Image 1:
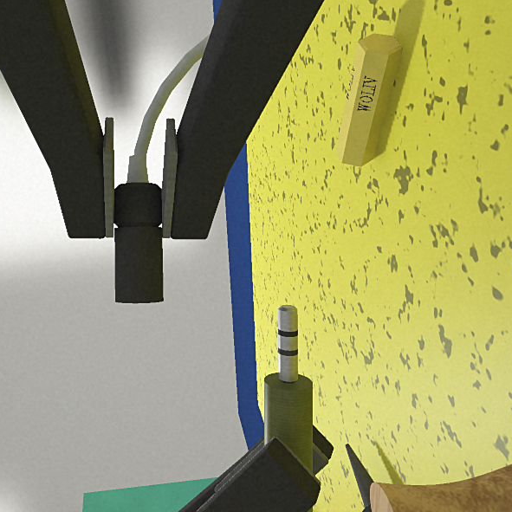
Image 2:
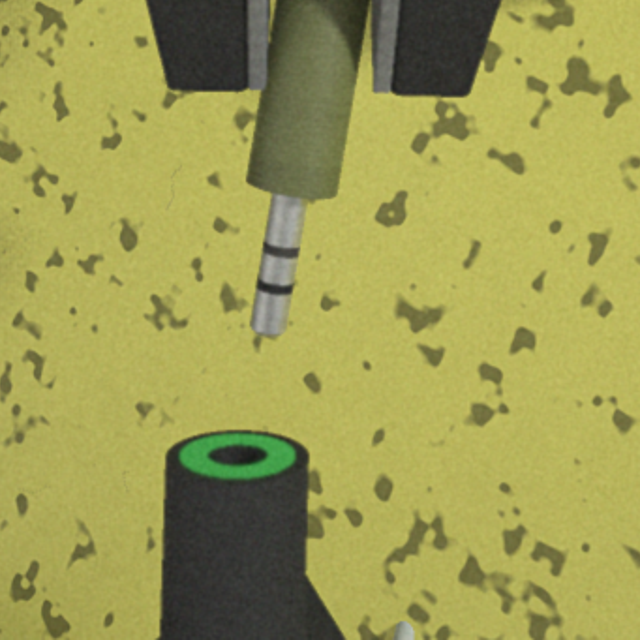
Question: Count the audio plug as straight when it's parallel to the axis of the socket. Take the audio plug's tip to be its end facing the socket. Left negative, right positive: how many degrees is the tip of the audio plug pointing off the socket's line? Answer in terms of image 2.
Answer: -8°
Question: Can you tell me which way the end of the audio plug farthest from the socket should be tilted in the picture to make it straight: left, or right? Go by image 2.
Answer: Left
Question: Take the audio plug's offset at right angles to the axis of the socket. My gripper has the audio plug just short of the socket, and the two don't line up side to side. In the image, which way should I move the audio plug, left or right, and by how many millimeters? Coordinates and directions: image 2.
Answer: Left, 2 mm
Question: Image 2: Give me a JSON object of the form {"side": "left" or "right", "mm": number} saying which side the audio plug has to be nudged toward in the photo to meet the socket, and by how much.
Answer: {"side": "left", "mm": 2}
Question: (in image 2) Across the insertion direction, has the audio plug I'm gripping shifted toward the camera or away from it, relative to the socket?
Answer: It has shifted away from the camera.
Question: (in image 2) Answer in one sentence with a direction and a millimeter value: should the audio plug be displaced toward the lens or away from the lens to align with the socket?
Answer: It should be displaced 30 mm toward the lens.
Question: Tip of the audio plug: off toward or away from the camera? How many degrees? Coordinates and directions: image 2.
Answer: Away, 4°
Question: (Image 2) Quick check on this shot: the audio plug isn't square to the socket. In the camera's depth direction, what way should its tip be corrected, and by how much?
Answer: Toward the camera, 4°
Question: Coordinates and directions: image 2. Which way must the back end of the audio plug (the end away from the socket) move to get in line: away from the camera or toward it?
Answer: Away from the camera
